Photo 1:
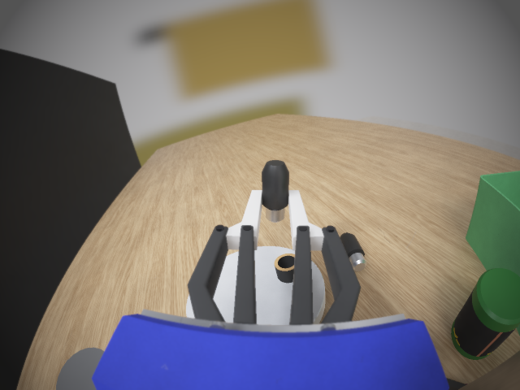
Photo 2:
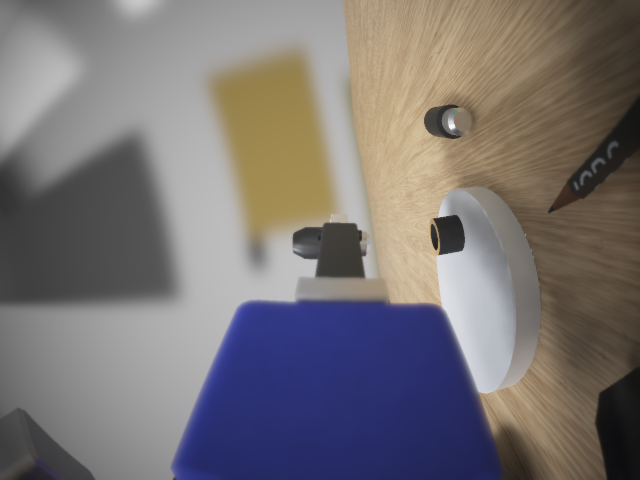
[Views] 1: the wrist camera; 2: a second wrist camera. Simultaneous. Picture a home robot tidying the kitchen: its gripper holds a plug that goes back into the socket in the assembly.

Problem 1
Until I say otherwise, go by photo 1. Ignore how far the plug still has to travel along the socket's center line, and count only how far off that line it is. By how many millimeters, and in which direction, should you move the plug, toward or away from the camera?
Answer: 9.9 mm toward the camera
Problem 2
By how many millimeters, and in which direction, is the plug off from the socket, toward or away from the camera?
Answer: 9.9 mm away from the camera
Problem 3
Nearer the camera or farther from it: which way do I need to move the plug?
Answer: Nearer the camera.
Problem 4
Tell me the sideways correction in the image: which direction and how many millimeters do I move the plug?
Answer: Right, 1.7 mm
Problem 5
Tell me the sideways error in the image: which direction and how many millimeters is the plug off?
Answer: Left, 1.7 mm
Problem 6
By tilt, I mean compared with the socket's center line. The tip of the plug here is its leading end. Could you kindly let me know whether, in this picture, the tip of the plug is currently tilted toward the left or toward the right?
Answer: The tip is tilted toward the left.
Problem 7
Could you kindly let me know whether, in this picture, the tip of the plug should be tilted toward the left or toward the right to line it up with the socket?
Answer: The tip should be tilted toward the right.
